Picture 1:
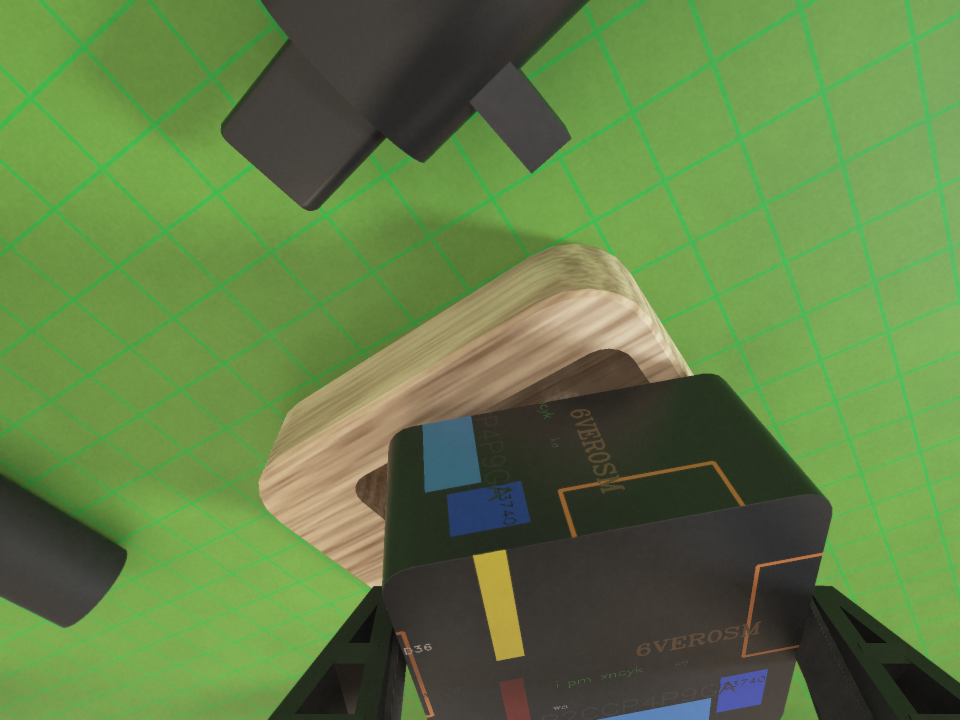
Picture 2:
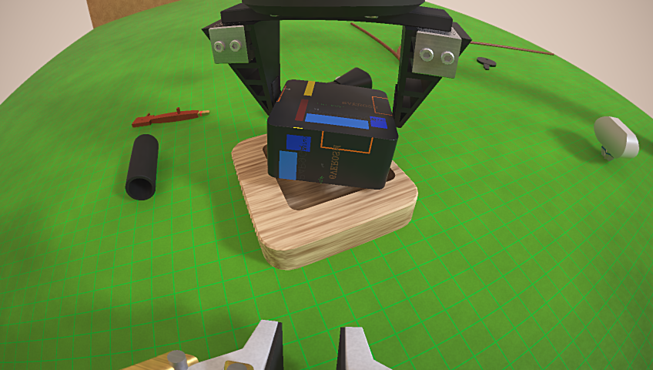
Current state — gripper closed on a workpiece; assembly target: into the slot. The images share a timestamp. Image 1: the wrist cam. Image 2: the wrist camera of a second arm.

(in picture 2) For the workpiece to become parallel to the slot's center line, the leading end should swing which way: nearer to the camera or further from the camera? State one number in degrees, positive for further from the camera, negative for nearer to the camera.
3
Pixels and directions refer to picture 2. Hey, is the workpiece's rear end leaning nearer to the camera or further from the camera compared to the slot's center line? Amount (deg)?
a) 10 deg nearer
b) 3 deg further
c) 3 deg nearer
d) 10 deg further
b
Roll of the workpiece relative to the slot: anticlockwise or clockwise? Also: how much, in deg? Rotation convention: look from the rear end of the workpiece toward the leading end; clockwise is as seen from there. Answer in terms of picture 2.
27 deg clockwise
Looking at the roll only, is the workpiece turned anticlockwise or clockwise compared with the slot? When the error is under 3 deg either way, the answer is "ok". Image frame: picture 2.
Clockwise
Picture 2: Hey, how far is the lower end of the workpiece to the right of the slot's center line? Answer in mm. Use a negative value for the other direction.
2.2
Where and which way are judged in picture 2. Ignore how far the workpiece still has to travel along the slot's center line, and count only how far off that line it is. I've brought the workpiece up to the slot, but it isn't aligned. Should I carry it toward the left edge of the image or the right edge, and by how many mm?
The left edge, 2.2 mm
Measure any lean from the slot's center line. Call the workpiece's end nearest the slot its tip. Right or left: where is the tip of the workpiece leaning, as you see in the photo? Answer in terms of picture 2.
left
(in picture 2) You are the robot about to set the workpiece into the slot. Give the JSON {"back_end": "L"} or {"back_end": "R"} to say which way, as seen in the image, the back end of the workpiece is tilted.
{"back_end": "R"}
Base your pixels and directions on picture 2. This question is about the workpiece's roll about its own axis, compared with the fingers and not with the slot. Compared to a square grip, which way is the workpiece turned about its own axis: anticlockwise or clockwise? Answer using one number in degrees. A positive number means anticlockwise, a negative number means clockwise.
8
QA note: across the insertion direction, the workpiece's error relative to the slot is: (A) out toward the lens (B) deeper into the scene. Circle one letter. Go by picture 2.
B
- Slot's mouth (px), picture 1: (555, 510)
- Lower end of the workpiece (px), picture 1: (568, 522)
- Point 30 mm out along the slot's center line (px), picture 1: (576, 672)
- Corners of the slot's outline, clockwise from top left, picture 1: (343, 486), (618, 337), (752, 533), (513, 624)
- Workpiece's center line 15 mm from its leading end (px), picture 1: (591, 594)
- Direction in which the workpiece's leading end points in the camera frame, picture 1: [-0.11, -0.51, 0.85]
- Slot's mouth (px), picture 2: (325, 160)
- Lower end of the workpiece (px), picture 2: (329, 150)
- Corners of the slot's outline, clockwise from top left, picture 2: (260, 145), (348, 123), (399, 177), (292, 213)
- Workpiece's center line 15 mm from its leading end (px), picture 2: (332, 125)
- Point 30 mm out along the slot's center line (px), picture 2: (323, 109)
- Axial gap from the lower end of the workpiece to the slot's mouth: 4.8 mm
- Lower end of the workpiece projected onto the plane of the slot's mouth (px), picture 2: (329, 157)
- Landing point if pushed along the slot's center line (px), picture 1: (565, 502)
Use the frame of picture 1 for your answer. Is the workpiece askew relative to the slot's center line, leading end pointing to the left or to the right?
Left
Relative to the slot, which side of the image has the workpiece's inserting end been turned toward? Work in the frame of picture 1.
Left
